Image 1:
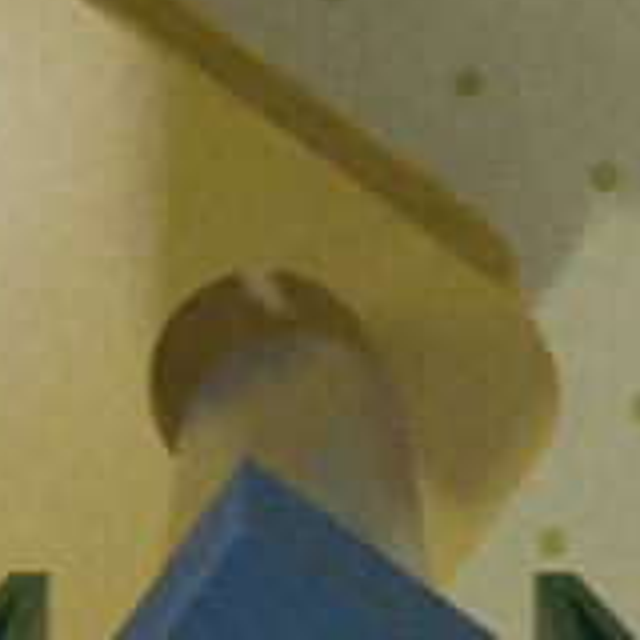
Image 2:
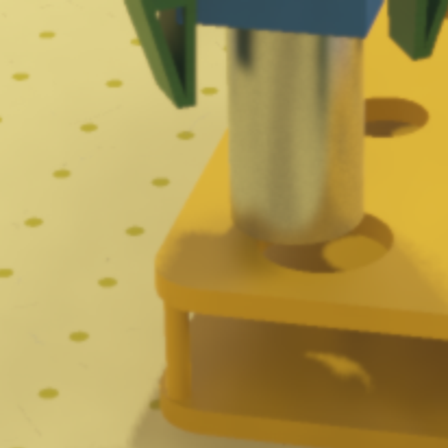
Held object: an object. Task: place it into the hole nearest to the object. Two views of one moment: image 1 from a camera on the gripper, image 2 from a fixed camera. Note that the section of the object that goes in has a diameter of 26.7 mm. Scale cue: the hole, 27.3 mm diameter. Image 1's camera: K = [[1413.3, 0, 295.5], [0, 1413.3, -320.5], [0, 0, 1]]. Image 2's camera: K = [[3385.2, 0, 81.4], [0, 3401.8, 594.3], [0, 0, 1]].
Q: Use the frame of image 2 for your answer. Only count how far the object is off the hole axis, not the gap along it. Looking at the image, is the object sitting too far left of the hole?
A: Yes
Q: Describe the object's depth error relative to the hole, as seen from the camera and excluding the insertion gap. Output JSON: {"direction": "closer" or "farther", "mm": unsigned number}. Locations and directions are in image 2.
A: {"direction": "farther", "mm": 3}
